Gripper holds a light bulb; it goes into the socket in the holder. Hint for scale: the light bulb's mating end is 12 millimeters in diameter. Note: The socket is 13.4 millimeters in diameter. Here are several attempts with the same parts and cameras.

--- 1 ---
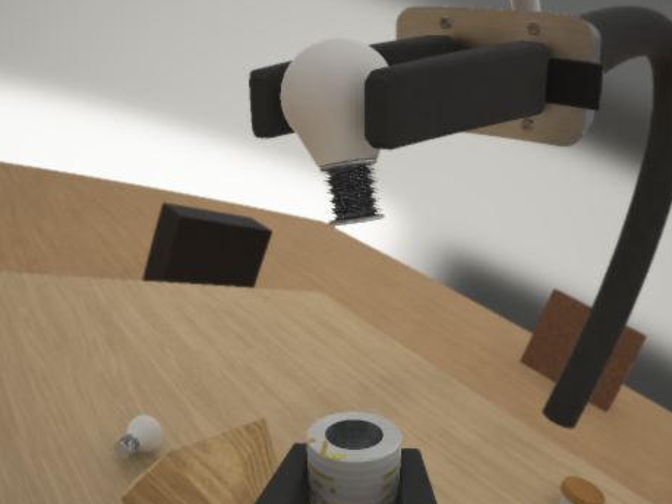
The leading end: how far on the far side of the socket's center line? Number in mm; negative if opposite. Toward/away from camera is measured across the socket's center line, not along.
-0.5
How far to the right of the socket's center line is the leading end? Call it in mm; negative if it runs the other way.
-0.2
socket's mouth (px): x=354, y=434

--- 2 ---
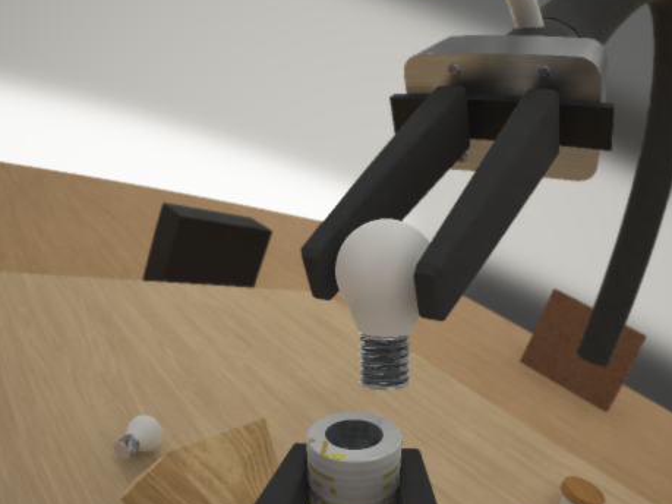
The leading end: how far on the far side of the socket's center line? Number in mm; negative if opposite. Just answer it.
4.9
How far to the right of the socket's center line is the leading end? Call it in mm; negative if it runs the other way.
6.6
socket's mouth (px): x=354, y=434

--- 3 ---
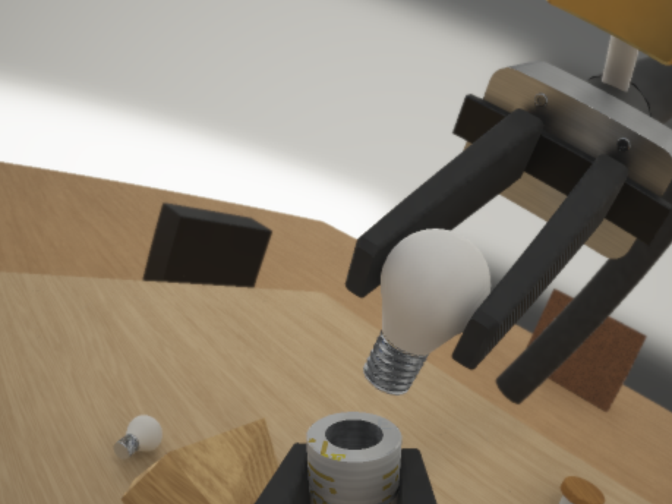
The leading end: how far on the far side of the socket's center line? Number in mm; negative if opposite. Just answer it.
4.5
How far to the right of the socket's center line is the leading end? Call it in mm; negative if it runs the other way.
6.9
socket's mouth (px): x=354, y=434

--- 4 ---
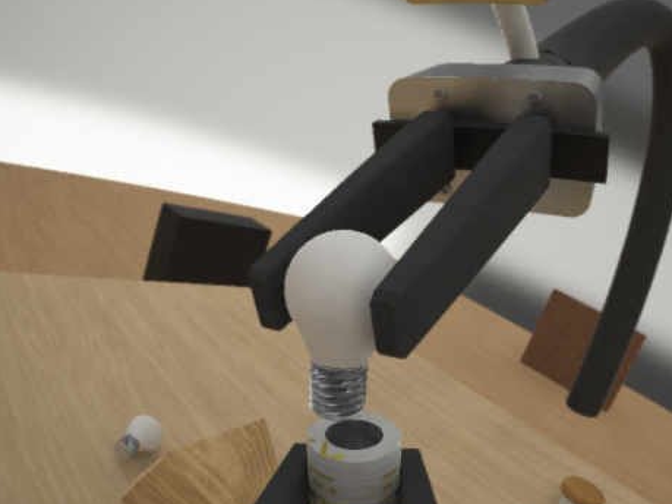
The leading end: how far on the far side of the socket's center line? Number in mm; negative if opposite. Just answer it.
-6.1
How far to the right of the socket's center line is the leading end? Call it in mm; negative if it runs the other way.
-3.8
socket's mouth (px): x=354, y=434

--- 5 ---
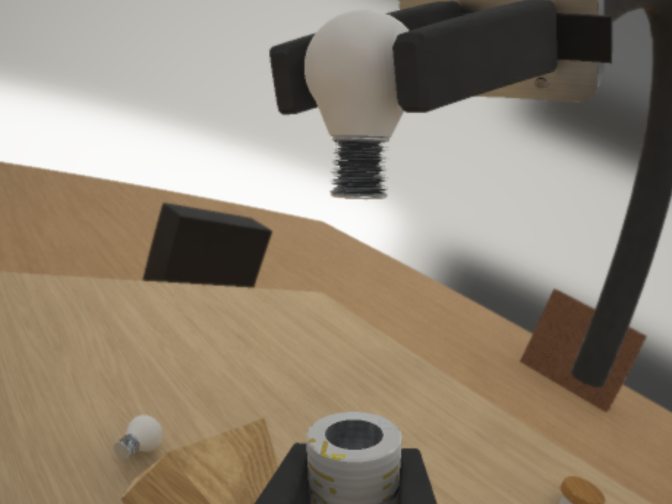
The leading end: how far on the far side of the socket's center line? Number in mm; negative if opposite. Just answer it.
0.0
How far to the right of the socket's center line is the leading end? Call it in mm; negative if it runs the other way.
0.0
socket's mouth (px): x=354, y=434

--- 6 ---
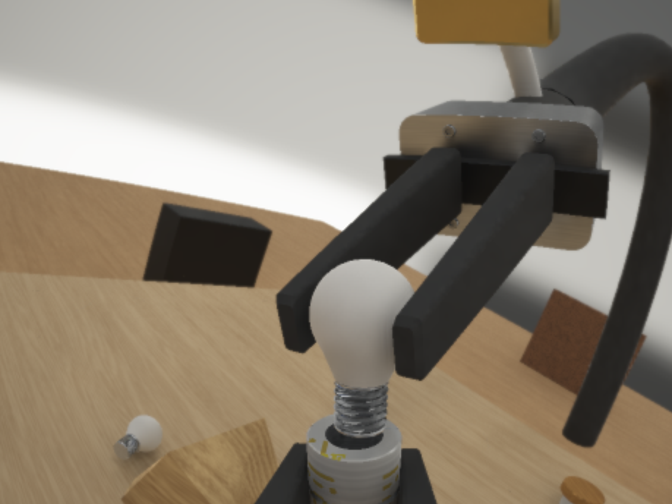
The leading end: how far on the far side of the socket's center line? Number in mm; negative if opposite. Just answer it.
-2.0
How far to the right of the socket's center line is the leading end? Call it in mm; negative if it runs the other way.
1.3
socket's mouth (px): x=354, y=434

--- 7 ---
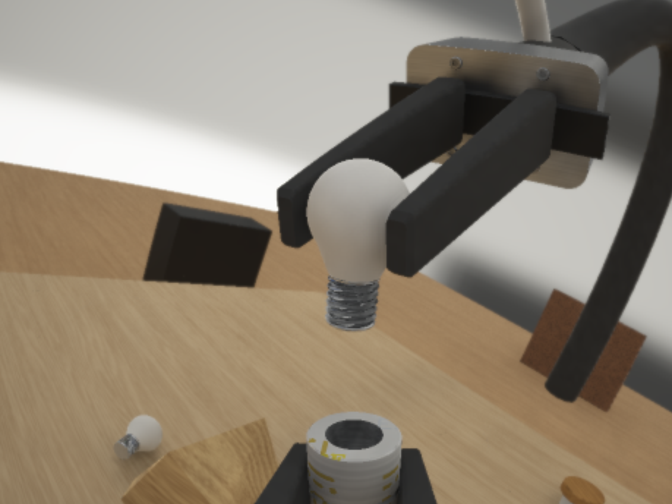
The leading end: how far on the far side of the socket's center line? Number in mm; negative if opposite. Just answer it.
10.8
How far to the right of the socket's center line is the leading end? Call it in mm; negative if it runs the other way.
-1.2
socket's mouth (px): x=354, y=434

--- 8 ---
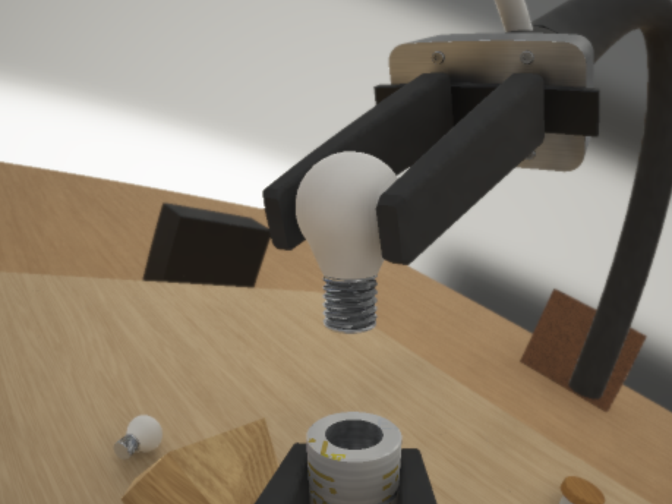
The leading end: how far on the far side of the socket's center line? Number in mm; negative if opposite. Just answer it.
4.7
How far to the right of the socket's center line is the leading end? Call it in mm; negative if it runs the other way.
-1.1
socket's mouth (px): x=354, y=434
